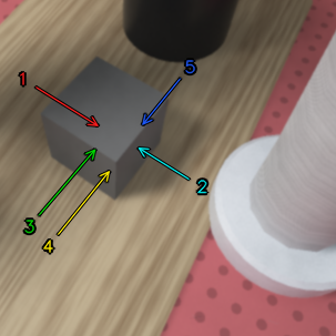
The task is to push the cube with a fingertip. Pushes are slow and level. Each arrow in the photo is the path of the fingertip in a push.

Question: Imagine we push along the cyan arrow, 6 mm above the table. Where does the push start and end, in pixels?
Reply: From [188, 179] to [139, 148]

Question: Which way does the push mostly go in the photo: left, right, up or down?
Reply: left

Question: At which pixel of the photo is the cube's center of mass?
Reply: [105, 129]

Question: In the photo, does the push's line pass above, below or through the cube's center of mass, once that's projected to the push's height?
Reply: Above it

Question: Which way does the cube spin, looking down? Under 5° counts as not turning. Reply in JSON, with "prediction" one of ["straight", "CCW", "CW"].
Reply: {"prediction": "CCW"}
